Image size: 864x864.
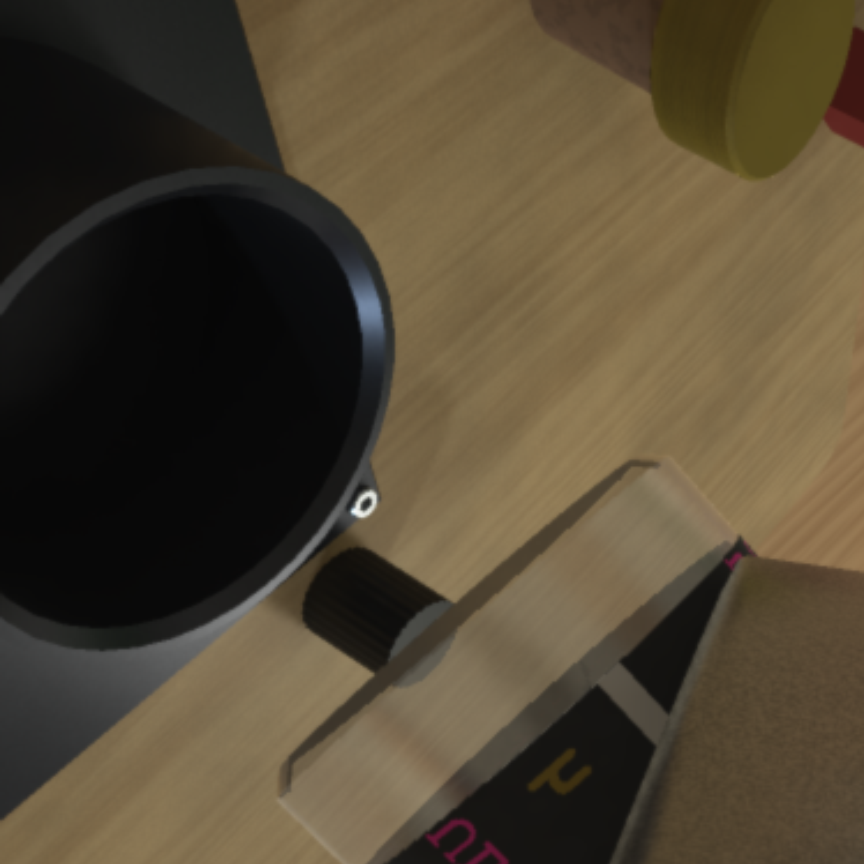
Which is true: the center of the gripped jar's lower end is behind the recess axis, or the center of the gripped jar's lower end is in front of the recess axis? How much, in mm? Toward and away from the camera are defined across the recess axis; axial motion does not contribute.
In front, 8.9 mm
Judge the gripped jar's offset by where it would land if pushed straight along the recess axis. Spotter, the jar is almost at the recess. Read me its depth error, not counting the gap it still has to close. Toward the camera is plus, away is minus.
+8.9 mm
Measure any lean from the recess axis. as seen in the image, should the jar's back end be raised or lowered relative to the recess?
it should be raised.
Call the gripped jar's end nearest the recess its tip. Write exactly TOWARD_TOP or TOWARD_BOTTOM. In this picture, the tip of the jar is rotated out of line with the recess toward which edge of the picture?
TOWARD_TOP
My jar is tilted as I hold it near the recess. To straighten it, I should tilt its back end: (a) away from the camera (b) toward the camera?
b
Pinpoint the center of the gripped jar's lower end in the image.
[467, 608]
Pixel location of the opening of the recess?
[199, 433]
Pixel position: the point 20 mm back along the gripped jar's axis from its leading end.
[600, 749]
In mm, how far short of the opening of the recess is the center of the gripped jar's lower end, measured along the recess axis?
45.4 mm
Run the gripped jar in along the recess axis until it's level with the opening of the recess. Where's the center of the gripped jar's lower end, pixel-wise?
[148, 404]
